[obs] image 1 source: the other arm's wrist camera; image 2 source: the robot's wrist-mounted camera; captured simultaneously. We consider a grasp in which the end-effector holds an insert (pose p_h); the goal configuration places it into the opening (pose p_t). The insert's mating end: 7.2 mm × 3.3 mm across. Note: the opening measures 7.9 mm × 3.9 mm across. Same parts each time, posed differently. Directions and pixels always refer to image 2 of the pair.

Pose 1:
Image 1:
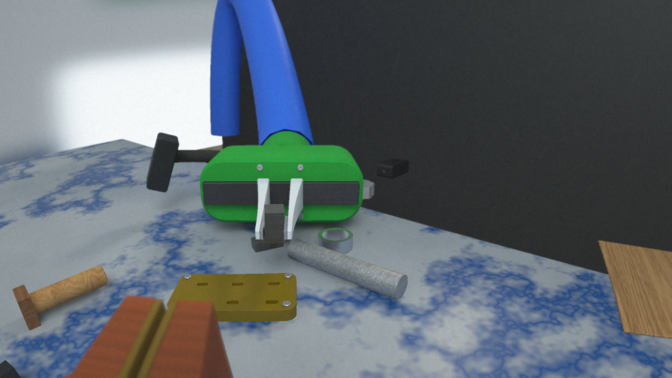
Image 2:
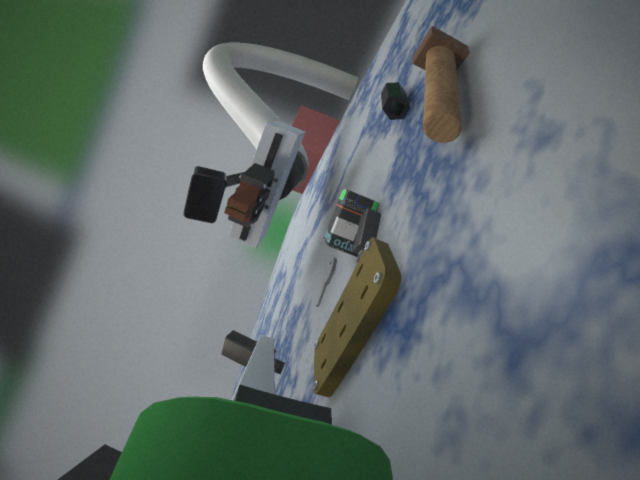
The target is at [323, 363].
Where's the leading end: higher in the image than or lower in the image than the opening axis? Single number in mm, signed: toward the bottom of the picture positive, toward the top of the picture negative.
8.6
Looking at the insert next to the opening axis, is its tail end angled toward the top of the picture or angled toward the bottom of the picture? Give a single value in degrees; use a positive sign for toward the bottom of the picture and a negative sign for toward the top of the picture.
-7
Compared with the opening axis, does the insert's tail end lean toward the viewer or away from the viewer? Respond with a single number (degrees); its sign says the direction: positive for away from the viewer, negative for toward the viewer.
16
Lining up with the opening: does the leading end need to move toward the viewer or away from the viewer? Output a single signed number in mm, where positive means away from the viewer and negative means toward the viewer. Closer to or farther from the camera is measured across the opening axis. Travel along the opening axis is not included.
8.2
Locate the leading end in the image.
[282, 368]

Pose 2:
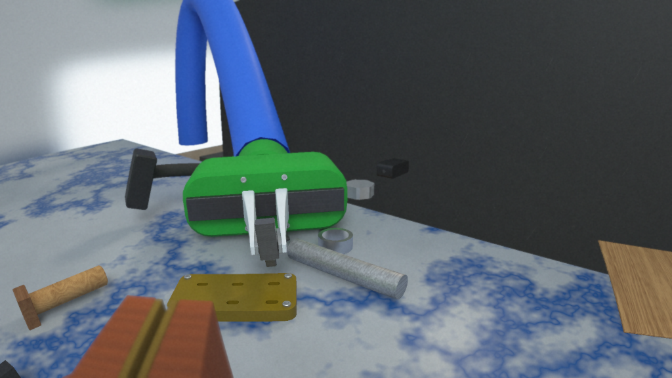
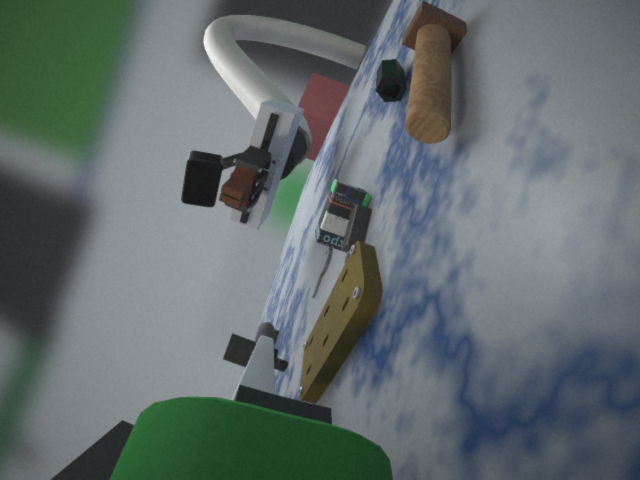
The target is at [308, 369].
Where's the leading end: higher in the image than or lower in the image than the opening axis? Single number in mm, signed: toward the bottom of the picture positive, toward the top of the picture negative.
1.6
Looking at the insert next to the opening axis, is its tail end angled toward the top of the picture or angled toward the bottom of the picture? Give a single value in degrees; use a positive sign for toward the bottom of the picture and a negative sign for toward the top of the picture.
-2
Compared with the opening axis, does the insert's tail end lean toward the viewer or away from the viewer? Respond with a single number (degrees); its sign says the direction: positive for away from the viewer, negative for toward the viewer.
-3
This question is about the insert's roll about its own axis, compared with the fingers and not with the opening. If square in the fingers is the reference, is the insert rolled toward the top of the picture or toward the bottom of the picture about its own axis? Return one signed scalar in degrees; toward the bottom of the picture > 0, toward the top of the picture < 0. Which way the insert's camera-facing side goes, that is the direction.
4
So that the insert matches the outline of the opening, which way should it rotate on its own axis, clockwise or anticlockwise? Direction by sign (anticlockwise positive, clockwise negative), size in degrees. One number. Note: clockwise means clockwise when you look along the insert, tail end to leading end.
-2
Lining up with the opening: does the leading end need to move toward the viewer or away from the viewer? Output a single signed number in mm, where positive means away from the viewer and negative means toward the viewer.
2.4
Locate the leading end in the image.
[286, 366]

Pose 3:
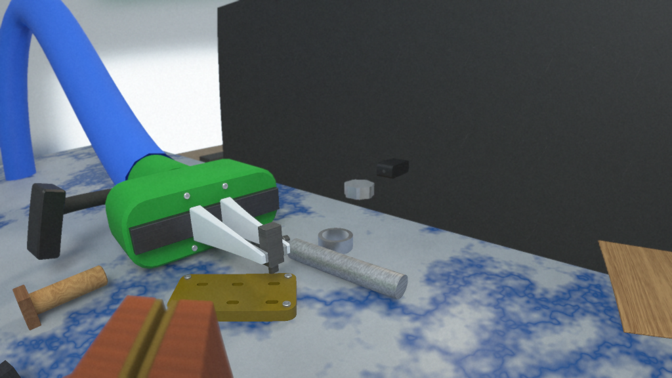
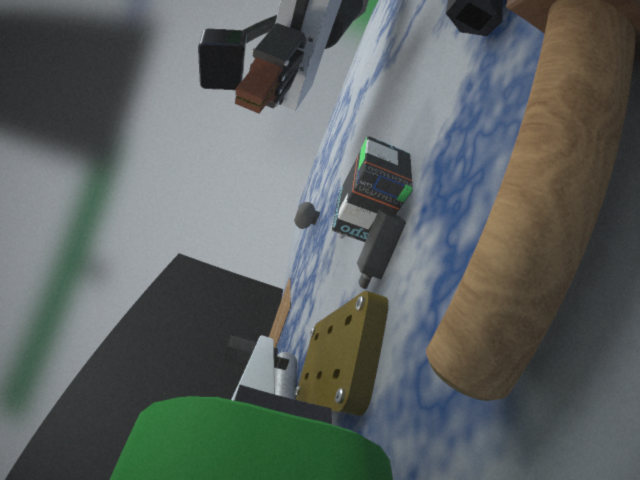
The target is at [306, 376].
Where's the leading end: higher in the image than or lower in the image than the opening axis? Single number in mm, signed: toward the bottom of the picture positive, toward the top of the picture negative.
-3.2
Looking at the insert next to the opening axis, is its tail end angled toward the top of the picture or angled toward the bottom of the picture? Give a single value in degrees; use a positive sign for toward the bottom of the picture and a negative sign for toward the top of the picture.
2
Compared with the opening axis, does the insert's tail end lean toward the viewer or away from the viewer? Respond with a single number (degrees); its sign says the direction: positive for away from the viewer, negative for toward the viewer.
-1
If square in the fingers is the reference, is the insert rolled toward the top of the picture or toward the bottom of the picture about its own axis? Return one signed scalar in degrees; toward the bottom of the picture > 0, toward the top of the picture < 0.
0
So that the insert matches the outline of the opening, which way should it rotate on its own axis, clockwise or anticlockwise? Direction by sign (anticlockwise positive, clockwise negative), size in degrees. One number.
-41
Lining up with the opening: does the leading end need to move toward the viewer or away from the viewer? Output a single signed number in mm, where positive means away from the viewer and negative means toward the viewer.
-1.3
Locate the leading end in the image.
[287, 364]

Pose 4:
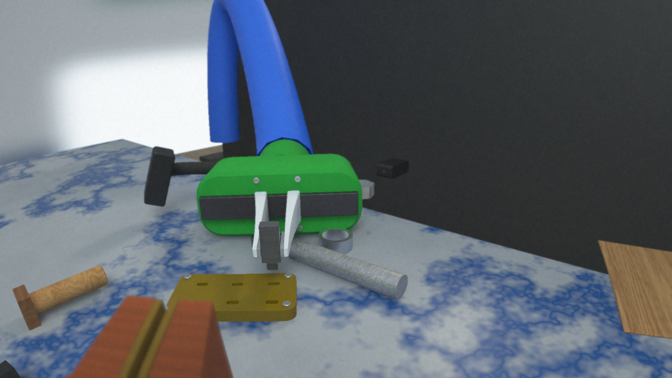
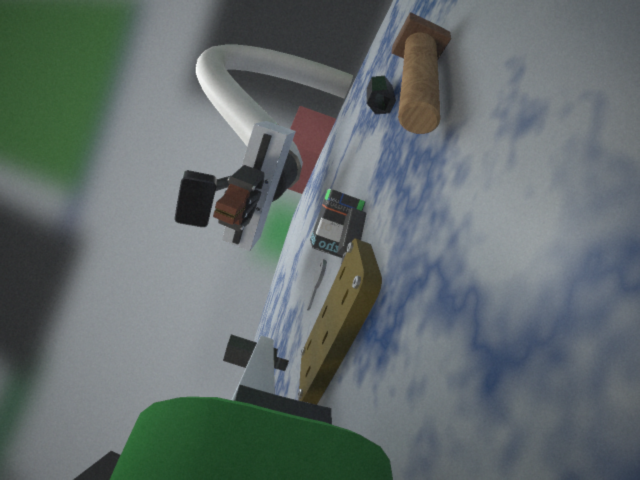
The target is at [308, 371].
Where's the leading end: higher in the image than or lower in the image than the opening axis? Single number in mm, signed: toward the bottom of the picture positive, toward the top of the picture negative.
0.0
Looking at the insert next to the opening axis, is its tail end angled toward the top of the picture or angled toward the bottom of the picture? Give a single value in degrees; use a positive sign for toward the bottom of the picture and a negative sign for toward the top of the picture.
0
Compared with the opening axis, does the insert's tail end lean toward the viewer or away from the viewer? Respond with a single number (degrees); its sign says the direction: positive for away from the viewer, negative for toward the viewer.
0
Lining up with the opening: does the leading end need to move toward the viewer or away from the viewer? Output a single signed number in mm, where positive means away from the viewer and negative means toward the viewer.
0.0
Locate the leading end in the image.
[286, 365]

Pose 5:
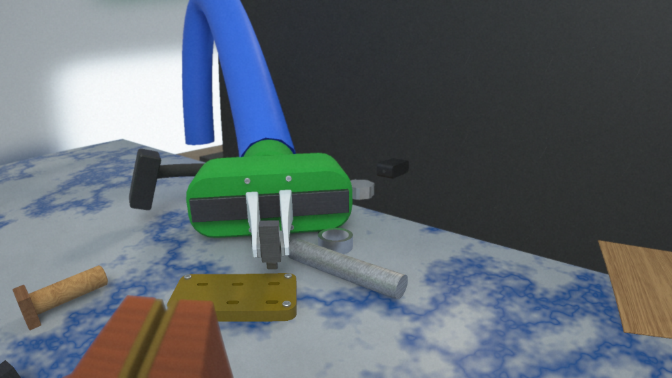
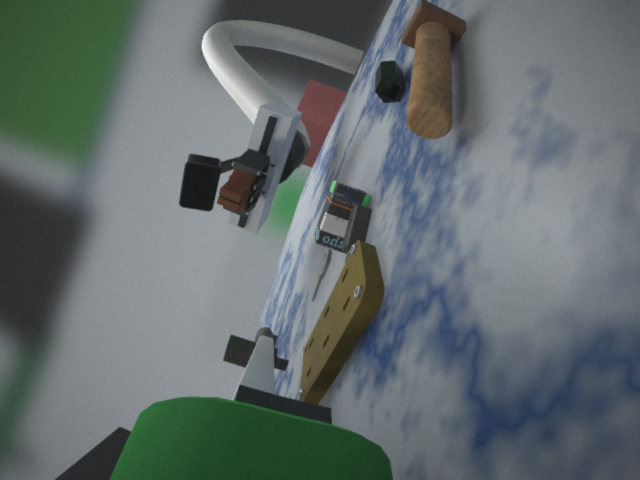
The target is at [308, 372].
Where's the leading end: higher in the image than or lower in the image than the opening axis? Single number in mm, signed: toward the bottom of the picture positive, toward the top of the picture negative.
-0.2
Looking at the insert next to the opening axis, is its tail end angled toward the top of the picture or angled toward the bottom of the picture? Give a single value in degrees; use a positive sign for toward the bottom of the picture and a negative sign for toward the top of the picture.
0
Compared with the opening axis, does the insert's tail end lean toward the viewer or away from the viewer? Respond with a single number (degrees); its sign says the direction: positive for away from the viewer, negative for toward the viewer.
0
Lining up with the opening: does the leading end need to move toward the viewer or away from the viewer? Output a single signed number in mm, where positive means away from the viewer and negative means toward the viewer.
-0.1
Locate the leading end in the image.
[286, 365]
